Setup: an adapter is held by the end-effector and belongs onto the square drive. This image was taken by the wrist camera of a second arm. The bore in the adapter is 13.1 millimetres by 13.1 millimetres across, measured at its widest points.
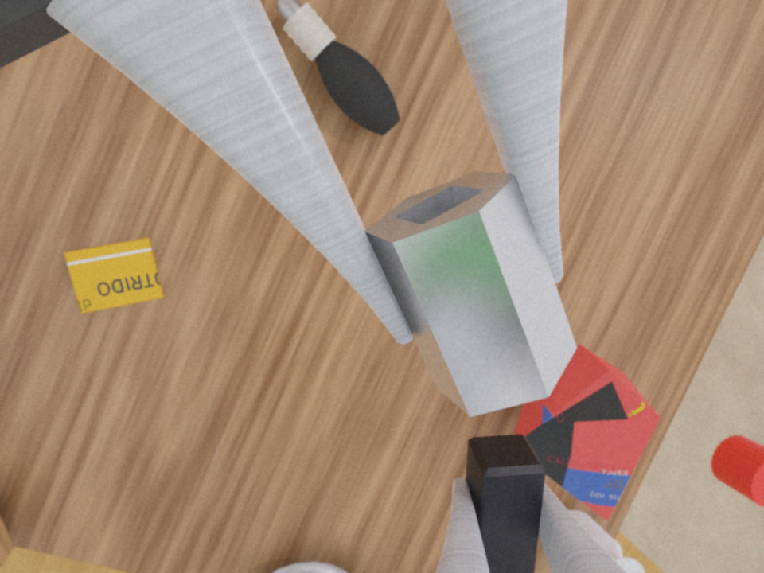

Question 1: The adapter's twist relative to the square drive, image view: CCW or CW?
CCW

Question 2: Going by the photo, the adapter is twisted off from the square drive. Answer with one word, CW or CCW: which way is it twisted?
CCW

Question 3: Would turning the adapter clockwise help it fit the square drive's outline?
Yes.

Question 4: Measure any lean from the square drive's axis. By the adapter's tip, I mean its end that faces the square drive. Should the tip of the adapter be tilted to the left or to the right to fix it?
The tip should be tilted to the left.

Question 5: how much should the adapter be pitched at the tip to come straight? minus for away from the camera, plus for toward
+9°

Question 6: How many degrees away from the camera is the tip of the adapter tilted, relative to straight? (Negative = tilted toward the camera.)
9°

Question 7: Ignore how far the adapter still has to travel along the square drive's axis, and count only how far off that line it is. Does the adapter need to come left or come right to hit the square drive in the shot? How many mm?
Right, 1.5 mm

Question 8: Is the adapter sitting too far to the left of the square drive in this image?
Yes

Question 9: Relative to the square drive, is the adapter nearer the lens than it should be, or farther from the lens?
Farther
